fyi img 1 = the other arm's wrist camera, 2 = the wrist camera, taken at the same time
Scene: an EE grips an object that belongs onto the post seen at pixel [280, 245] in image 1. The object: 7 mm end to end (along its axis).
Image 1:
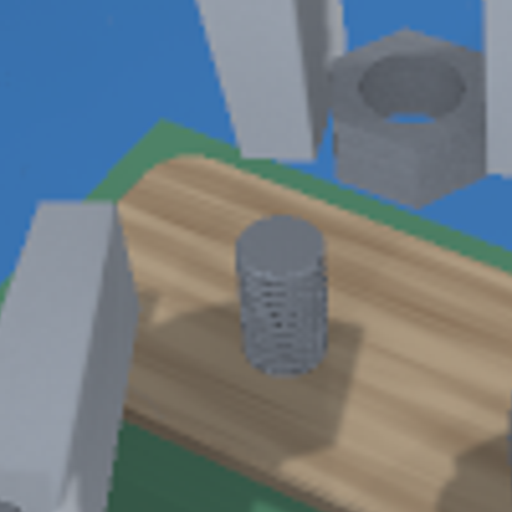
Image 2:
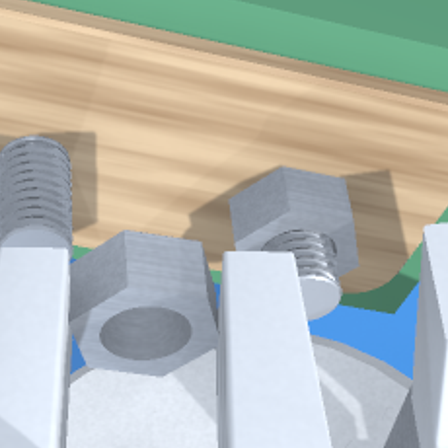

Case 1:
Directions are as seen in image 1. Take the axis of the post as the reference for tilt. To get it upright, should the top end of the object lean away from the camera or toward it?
away
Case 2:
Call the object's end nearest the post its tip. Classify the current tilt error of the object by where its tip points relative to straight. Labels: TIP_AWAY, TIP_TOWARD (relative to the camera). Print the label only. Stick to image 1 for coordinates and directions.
TIP_AWAY
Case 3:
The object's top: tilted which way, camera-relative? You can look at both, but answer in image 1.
Toward the camera.
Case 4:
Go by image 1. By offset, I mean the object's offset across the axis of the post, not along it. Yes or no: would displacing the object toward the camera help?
Yes
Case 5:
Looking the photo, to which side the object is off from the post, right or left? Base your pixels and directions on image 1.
Right
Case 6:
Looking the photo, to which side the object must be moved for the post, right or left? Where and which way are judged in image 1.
Left
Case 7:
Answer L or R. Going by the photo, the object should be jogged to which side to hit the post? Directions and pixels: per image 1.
L
